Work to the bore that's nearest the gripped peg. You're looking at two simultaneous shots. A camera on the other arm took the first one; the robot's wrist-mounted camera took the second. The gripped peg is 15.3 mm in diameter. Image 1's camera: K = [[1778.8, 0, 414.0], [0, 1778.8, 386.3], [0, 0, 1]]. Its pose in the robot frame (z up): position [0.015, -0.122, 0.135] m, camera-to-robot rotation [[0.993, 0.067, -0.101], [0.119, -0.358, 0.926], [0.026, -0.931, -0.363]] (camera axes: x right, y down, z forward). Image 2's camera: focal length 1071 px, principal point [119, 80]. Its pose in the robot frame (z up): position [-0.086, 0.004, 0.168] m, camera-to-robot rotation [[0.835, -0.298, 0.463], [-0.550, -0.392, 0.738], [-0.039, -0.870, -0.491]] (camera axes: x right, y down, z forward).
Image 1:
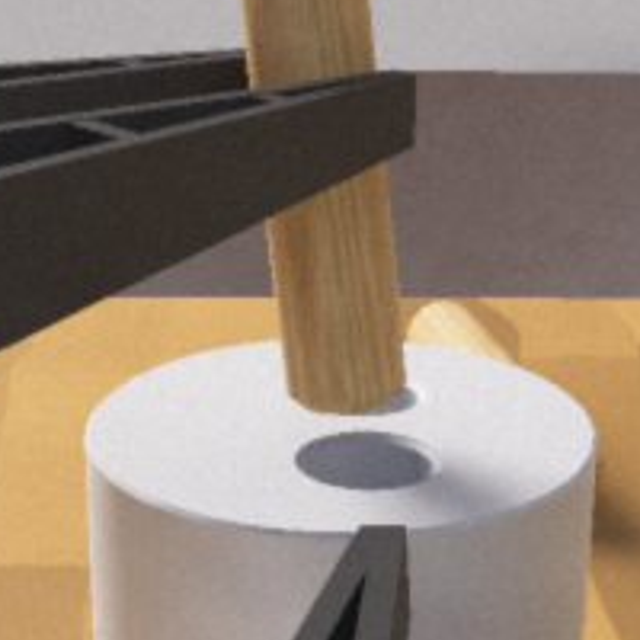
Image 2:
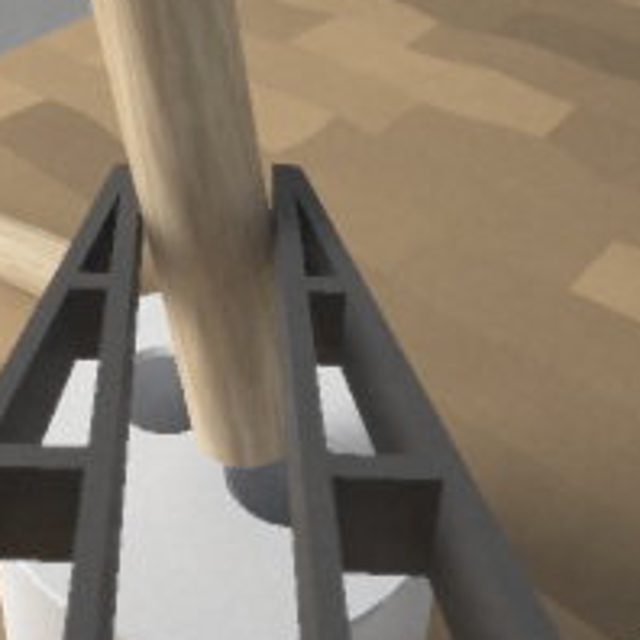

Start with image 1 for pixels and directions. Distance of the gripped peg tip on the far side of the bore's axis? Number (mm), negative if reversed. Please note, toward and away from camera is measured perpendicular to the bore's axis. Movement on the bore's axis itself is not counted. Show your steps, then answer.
Image 1: lower end at [348, 401], bore at [368, 459]
Image 2: lower end at [250, 433], bore at [290, 472]
Let g be the gap along the axis, d the offset away from image 1's camera, and s the offset to the right in image 1
s ≈ -2.6 mm
In image 1 it looks 7.2 mm out along the axis: 0.92 g + 0.4 d = 7.2
In image 2 it looks -5.8 mm across the axis (right is positive): -0.79 d + 0.62 s = -5.8
Solving: g = 5.5 mm, d = 5.3 mm
=> 5.3
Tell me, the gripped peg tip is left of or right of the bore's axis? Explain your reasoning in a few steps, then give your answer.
Lower end at [348, 401], bore at [368, 459]
Gap along the axis ≈ 5.6 mm
Pushed straight in, it lands at [347, 442]
Its miss has a component of 21.0 px left
Scale that way ≈ 7.93 px/mm
Offset = 21.0 / 7.93 = 2.6 mm
=> left
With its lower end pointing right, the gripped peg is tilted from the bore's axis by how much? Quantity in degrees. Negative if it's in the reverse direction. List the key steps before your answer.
Lower end at [348, 401]
30 mm back along its center line: [322, 166]
If it were straight, that would be at [351, 170]
The difference has a component of 28.9 px left
At about 8.26 px/mm, that's 28.9 / 8.26 = 3.5 mm
Its rear end leans asin(3.5 / 30) = 7° that way, so its lower end points right
=> 7
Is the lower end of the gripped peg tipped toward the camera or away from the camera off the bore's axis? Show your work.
If it were straight, the gripped peg would be seen about 68° from end-on
It's seen about 75° from end-on
Its rear end leans 75 - 68 = 7° away from the camera, so its lower end points toward the camera
=> toward
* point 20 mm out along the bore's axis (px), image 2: [296, 367]
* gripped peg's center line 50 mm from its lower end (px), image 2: [190, 136]
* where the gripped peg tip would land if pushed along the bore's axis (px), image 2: [249, 460]
